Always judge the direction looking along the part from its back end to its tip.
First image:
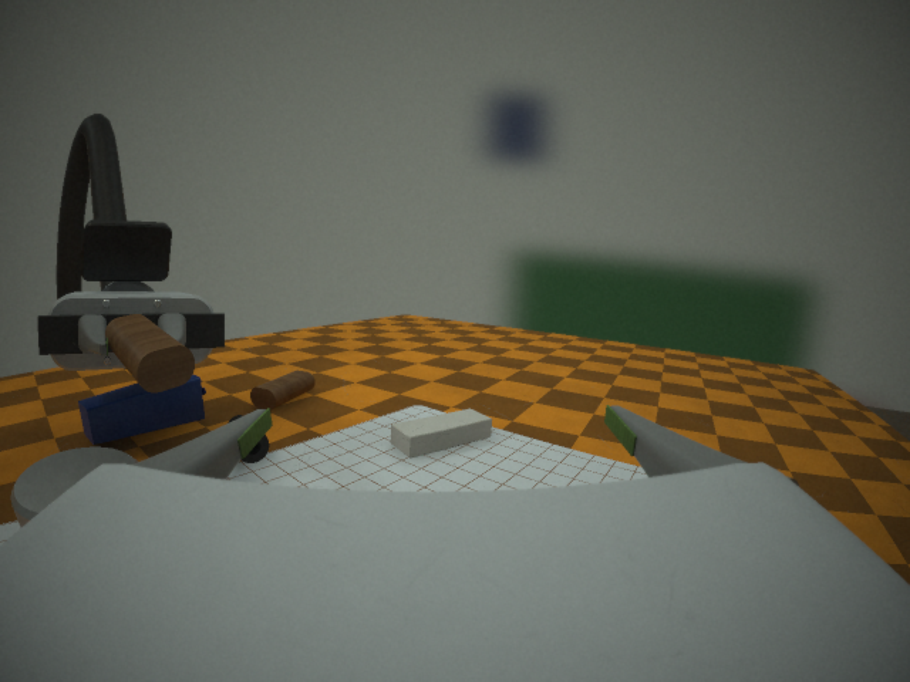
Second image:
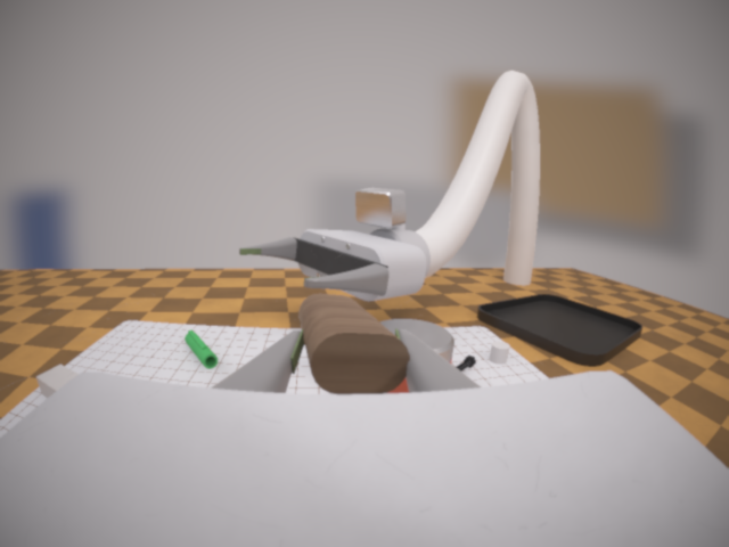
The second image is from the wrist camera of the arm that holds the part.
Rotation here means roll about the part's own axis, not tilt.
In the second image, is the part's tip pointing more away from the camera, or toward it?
Away

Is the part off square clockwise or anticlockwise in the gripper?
Clockwise
